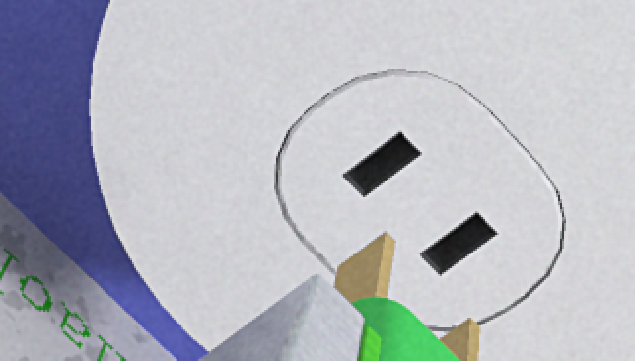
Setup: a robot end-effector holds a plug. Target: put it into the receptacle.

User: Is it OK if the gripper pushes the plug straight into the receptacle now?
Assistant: Yes. It's lined up and straight, so slide it straight in.
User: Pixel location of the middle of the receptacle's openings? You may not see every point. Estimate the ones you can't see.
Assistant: [420, 204]
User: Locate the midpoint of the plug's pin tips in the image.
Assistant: [409, 294]
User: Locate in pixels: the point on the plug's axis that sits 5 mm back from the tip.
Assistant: [405, 323]
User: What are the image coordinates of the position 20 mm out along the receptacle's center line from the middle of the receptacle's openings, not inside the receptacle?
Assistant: [406, 309]
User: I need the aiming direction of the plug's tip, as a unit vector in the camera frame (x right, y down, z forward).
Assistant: [0.01, -0.33, 0.94]
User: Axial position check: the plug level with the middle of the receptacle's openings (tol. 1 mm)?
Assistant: No
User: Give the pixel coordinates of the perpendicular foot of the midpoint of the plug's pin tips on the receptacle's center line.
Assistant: [409, 293]
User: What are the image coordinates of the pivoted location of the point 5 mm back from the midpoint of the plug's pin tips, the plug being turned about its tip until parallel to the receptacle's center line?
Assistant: [405, 323]
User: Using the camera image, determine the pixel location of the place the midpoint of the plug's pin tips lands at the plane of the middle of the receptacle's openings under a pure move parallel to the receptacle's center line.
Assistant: [421, 206]
